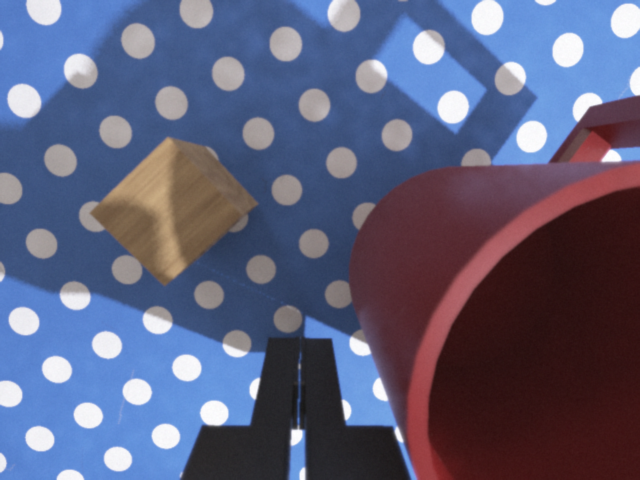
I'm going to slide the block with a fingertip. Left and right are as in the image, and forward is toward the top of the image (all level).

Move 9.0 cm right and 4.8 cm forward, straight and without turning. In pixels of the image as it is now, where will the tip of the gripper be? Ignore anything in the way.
(538, 230)

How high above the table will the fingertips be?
0.9 cm

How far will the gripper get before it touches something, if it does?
About 0.3 cm
